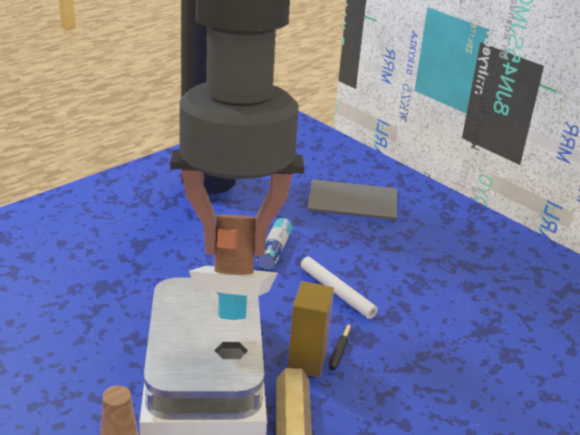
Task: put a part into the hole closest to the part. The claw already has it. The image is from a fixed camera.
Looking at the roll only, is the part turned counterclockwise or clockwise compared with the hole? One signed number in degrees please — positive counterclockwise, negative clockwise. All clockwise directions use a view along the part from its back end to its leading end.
-24
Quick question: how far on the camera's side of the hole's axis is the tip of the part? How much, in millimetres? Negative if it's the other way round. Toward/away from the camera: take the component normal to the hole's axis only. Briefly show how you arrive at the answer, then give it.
Leading end at (231, 317), hole at (231, 350)
Gap along the axis ≈ 25.6 mm
Pushed straight in, it lands at (231, 345)
Its miss has a component of 4.8 px farther from the camera
Scale that way ≈ 0.8 px/mm
Offset = 4.8 / 0.8 = 6.0 mm
Final answer: -6.0
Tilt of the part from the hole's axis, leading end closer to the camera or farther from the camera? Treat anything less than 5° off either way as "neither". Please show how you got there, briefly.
If it were straight, the part would be seen about 56° from end-on
It's seen about 78° from end-on
Its back end leans 78 - 56 = 22° farther from the camera, so its leading end points closer to the camera
Final answer: Closer
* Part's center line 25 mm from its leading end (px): (233, 283)
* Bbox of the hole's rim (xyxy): [215, 341, 247, 359]
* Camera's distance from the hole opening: 63.9 cm
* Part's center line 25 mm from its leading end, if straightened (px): (232, 288)
